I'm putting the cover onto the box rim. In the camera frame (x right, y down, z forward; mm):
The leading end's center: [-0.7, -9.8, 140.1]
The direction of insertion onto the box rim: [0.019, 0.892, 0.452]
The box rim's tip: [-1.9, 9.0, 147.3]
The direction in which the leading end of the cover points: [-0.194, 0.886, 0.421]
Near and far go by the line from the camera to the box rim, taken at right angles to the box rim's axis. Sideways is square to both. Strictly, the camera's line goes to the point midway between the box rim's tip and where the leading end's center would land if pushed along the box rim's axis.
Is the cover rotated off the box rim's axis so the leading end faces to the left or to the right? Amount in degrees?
left, 12 degrees
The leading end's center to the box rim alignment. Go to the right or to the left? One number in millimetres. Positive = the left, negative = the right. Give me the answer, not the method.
1.6
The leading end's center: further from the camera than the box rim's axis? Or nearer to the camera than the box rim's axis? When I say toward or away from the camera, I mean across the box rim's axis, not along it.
further
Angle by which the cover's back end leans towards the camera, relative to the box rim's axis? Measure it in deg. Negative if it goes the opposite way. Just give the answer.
-1
